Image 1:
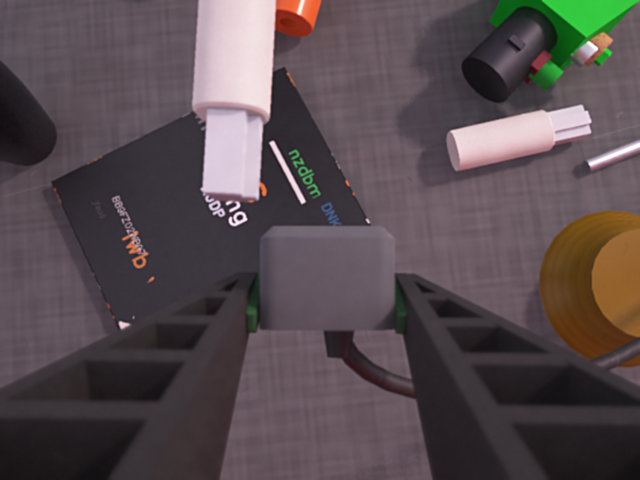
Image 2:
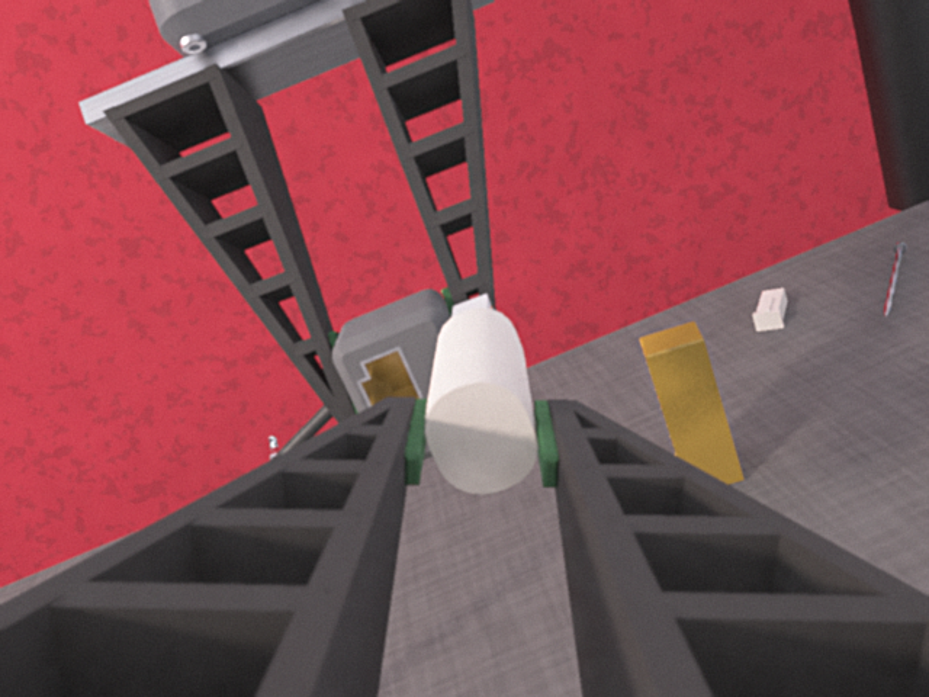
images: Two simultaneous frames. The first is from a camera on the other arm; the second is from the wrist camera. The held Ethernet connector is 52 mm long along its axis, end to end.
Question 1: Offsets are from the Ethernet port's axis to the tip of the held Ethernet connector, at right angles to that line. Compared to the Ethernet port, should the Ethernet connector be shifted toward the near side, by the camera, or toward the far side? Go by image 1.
Toward the far side, 4.5 mm.
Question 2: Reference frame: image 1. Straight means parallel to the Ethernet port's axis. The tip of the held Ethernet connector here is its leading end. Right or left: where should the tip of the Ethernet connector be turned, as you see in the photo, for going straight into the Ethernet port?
right
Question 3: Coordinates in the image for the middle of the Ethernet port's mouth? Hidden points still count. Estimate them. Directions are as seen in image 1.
(338, 230)
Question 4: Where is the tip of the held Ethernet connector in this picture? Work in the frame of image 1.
(226, 198)
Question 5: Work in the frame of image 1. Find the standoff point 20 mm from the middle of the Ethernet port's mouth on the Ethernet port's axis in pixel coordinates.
(338, 127)
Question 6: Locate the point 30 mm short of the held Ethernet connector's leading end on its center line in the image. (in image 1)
(236, 37)
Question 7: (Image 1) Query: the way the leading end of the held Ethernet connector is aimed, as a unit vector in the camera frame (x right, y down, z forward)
[-0.05, 1.00, -0.05]
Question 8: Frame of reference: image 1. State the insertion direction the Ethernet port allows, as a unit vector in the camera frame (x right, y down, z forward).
[0.00, 1.00, -0.06]
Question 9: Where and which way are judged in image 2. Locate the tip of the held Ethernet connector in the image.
(481, 327)
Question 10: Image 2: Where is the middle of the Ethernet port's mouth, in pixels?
(393, 384)
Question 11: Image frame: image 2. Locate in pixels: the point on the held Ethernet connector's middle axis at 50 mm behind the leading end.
(481, 432)
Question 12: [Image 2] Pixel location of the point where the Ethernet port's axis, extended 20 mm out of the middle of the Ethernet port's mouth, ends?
(388, 422)
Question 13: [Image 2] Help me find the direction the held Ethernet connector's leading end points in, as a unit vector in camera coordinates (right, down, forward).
[0.02, -0.30, 0.95]
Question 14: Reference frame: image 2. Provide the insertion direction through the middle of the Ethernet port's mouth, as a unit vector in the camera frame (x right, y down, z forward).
[-0.03, -0.29, 0.96]
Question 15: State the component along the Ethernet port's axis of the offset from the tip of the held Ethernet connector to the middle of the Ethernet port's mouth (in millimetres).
5.4 mm
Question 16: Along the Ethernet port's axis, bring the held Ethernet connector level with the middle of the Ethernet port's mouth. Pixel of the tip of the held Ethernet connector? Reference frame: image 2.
(479, 320)
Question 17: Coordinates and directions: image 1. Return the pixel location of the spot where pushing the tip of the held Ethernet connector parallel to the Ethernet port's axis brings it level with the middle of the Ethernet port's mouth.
(226, 227)
